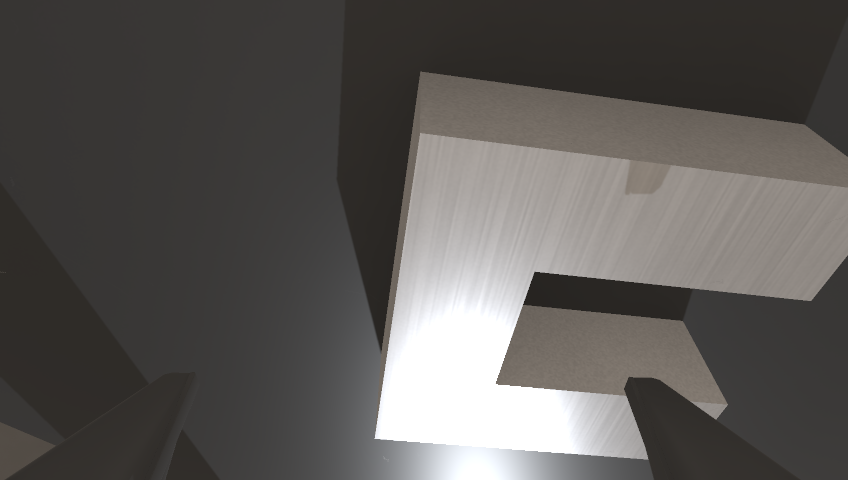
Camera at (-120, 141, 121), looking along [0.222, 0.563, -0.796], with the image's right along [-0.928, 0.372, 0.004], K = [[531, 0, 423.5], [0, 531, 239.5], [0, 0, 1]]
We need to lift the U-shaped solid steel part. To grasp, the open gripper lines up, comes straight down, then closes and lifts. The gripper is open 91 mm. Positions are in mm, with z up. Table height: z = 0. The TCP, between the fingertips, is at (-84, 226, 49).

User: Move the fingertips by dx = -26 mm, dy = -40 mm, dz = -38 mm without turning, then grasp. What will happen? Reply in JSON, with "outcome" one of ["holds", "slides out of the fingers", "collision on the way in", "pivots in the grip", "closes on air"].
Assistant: {"outcome": "collision on the way in"}

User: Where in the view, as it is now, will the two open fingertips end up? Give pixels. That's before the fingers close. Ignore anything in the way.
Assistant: (242, 95) and (662, 103)

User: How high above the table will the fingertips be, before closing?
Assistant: 11 mm
